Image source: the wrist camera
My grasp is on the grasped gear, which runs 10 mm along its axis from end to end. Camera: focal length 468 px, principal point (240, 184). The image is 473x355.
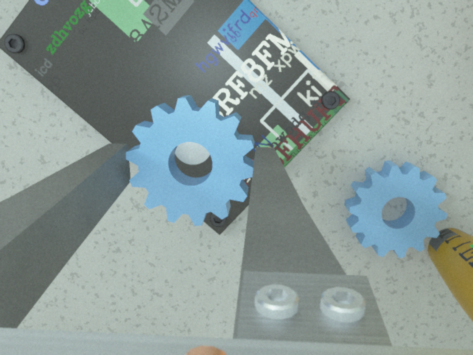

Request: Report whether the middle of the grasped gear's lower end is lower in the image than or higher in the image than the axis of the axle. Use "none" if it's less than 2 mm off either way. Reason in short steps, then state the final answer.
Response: Leading end at (195, 157), axle at (192, 145)
Gap along the axis ≈ 1.2 mm
Pushed straight on, it lands at (195, 156)
Its miss has a component of 11.1 px toward the bottom of the picture
Scale that way ≈ 3.16 px/mm
Offset = 11.1 / 3.16 = 3.5 mm
=> Lower
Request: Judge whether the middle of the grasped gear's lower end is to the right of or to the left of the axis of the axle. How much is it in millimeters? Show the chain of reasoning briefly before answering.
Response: Leading end at (195, 157), axle at (192, 145)
Gap along the axis ≈ 1.2 mm
Pushed straight on, it lands at (195, 156)
Its miss has a component of 3.0 px to the right
Scale that way ≈ 3.2 px/mm
Offset = 3.0 / 3.2 = 0.9 mm
=> Right, 0.9 mm
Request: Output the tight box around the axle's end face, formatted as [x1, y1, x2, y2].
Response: [172, 126, 212, 164]
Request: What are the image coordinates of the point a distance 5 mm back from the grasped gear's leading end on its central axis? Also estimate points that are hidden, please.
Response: (192, 160)
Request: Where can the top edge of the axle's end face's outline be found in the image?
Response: (192, 125)
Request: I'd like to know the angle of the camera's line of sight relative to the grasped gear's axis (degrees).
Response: 15°
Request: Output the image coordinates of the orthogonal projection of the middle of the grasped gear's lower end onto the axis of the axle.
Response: (192, 146)
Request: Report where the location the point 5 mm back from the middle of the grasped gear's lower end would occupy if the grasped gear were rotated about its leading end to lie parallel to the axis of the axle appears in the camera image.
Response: (193, 160)
